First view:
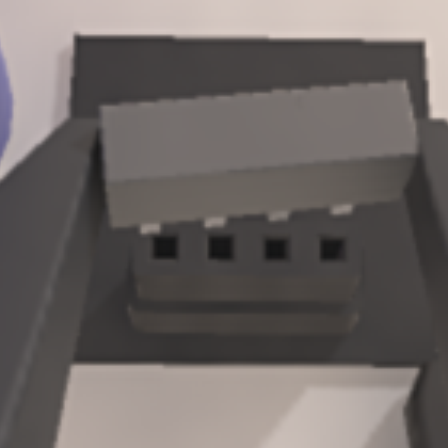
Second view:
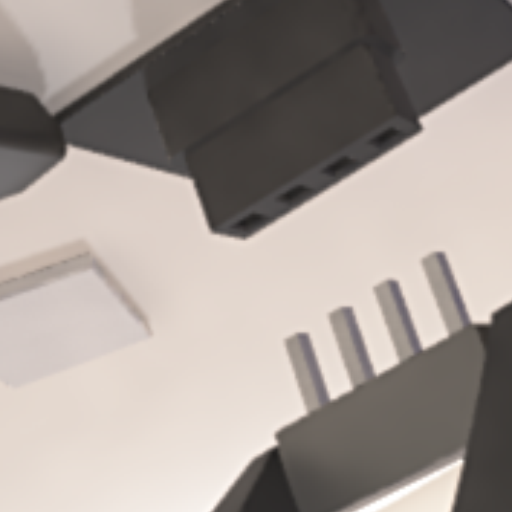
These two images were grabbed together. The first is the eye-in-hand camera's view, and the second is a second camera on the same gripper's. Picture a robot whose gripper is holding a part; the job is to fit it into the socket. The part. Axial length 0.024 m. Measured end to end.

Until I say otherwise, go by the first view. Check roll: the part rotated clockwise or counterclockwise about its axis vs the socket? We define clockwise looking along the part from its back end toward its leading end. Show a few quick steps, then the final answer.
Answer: Across its leading end, its midline runs from (139, 224) to (348, 203)
Matched to the socket, that would run from (139, 211) to (349, 216)
So it's rolled about 8° counterclockwise
=> Counterclockwise

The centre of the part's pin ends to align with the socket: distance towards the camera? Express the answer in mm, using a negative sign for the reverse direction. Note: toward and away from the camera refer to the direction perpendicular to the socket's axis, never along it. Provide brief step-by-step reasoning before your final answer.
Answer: The first view: leading end at (245, 214), socket at (248, 247)
The second view: leading end at (362, 297), socket at (317, 180)
Let g be the gap along the axis, d the offset away from the first view's camera, and s the offset to the right in the first view
s ≈ -0.7 mm
In the first view it looks 4.2 mm out along the axis: 0.33 g + 0.94 d + 0.01 s = 4.2
In the second view it looks 16.5 mm out along the axis: 0.91 g + 0.38 d + 0.15 s = 16.5
Solving: g = 19.2 mm, d = -2.3 mm
=> -2.3

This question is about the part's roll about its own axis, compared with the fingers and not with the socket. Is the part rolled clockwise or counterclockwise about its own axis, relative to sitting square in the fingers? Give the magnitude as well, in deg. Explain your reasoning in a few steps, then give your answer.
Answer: Across its leading end, its midline runs from (139, 224) to (348, 203)
Square in the fingers, that would run from (139, 211) to (349, 216)
So it's rolled about 8° counterclockwise
=> Counterclockwise, 8 degrees

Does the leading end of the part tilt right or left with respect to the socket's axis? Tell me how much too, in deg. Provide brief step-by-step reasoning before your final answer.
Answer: Leading end at (245, 214)
20 mm back along its center line: (257, 146)
If it were straight, that would be at (249, 146)
The difference has a component of 7.7 px right
At about 9.26 px/mm, that's 7.7 / 9.26 = 0.8 mm
Its back end leans asin(0.8 / 20) = 2° that way, so its leading end points left
=> Left, 2 degrees
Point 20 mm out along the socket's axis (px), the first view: (252, 194)
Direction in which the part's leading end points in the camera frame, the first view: [-0.07, 0.38, 0.92]
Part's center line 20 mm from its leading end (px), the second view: (413, 442)
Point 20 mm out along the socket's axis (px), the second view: (368, 307)
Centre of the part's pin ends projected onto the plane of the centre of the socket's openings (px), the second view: (313, 174)
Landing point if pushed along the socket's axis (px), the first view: (242, 263)
